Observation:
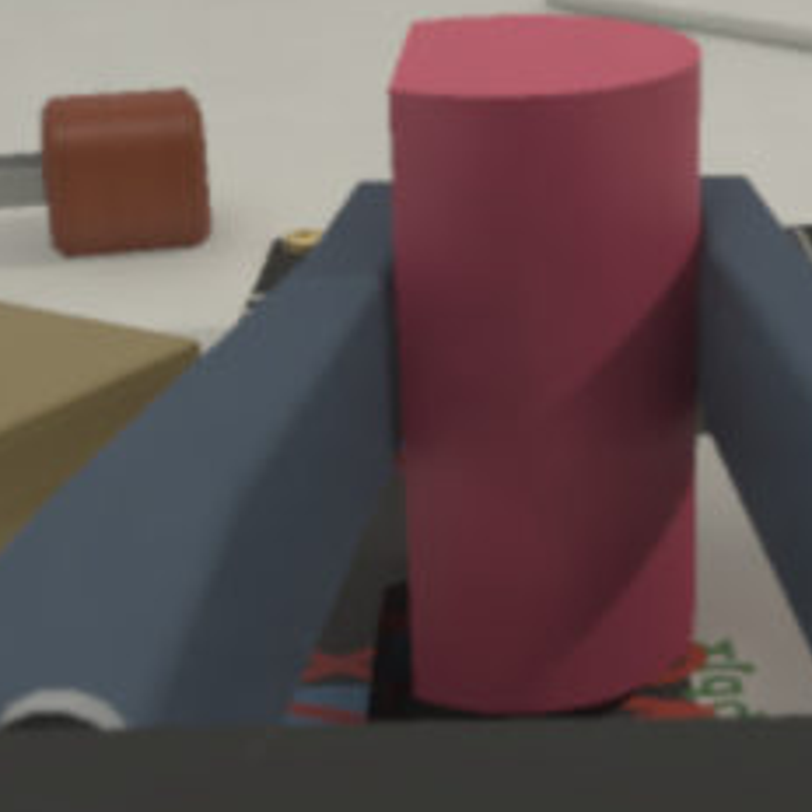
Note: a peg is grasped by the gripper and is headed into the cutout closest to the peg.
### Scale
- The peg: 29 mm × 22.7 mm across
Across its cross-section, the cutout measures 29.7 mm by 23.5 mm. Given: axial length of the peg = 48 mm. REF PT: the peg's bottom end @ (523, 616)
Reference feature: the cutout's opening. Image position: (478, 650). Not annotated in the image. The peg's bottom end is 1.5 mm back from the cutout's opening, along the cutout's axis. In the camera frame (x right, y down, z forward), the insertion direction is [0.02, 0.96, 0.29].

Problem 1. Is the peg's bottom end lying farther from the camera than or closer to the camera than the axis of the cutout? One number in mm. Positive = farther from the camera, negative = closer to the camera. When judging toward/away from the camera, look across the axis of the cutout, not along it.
+2.6

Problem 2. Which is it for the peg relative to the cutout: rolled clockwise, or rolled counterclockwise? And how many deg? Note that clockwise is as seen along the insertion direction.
clockwise, 1°

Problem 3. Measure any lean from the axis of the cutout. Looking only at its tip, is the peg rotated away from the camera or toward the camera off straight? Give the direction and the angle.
Away from the camera, 2°
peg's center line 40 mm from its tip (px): (512, 156)
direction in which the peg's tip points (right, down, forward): [0.01, 0.95, 0.32]
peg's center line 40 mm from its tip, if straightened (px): (510, 152)
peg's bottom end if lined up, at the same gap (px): (477, 633)
